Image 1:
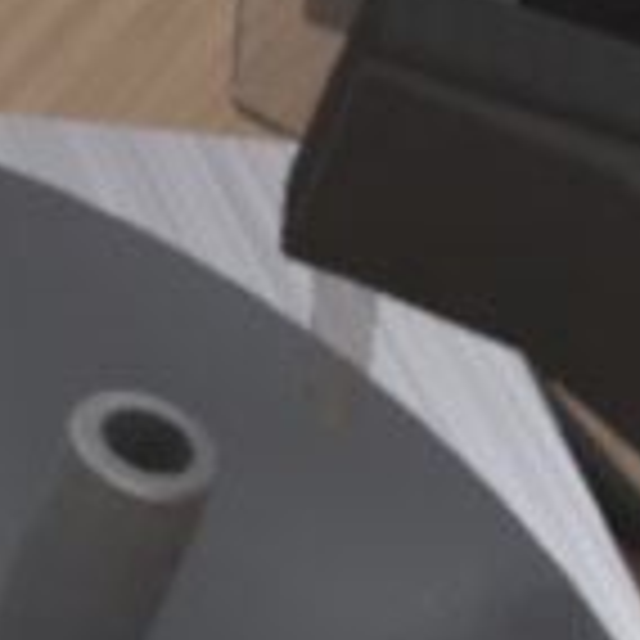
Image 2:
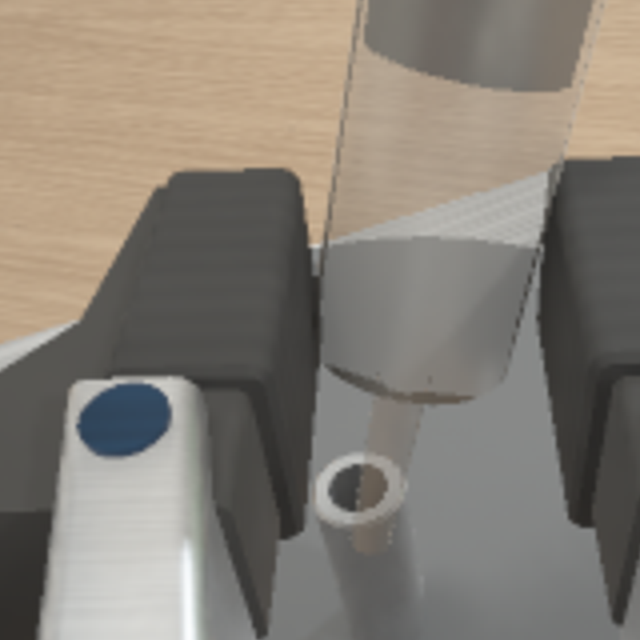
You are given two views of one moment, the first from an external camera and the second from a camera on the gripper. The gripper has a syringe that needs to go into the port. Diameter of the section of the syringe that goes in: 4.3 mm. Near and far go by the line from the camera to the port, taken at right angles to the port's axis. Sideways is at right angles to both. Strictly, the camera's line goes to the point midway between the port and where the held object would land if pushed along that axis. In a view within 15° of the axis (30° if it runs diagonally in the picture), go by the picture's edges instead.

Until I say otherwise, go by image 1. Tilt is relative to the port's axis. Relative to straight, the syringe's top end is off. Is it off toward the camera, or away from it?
away
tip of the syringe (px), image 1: [334, 416]
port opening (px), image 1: [147, 441]
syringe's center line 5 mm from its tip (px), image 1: [341, 343]
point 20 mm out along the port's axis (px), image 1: [247, 208]
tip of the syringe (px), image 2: [370, 540]
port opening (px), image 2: [357, 487]
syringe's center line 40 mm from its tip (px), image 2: [458, 109]
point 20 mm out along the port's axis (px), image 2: [326, 348]
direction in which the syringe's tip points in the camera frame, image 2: [-0.19, 0.86, 0.47]
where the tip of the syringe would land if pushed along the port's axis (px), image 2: [377, 572]
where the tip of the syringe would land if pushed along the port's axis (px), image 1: [307, 475]
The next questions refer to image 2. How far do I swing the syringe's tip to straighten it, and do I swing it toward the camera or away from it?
10°, away from the camera
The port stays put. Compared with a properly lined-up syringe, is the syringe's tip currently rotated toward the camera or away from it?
The tip is rotated 10° toward the camera.
